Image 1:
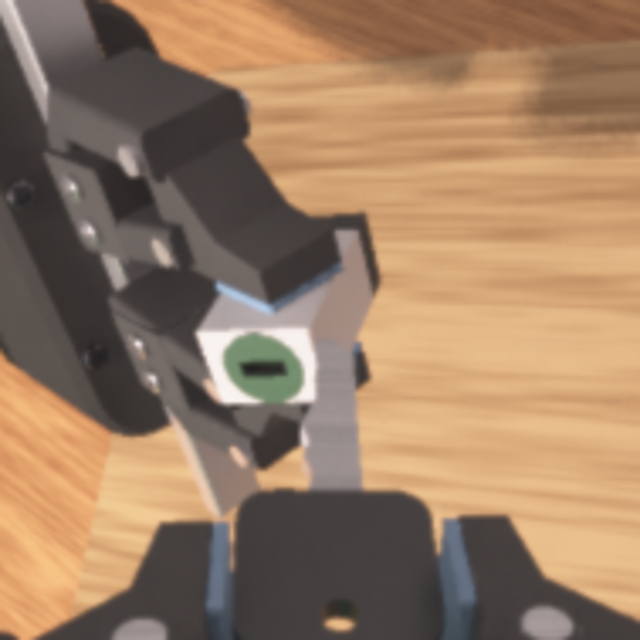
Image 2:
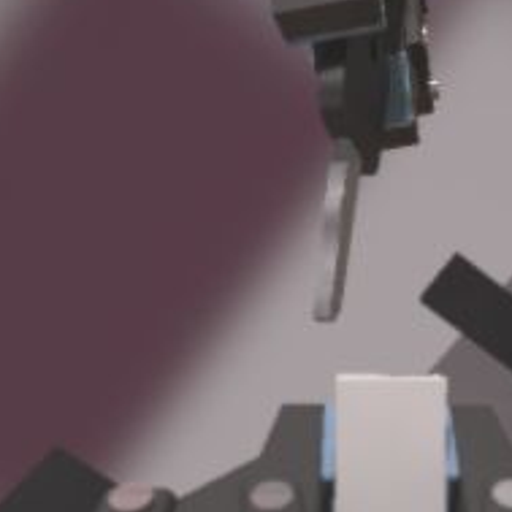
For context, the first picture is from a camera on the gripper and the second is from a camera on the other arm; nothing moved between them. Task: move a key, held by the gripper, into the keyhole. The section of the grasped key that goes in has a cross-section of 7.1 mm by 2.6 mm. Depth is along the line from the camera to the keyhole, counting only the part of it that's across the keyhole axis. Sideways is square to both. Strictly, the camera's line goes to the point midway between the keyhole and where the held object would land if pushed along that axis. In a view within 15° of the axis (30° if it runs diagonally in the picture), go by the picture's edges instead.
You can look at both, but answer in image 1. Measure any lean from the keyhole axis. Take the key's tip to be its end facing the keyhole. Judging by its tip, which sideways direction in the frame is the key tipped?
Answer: Left

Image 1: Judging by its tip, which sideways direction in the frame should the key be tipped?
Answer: Right

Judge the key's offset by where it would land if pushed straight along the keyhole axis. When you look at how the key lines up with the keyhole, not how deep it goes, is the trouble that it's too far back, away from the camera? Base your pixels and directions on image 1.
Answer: No

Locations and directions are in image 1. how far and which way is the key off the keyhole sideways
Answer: 6.4 mm right

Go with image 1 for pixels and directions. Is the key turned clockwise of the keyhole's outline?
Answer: Yes.

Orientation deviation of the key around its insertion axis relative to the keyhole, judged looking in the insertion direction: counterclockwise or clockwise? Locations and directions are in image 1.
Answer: clockwise

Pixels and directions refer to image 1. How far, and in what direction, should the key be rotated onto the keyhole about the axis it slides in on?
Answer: 17 degrees counterclockwise
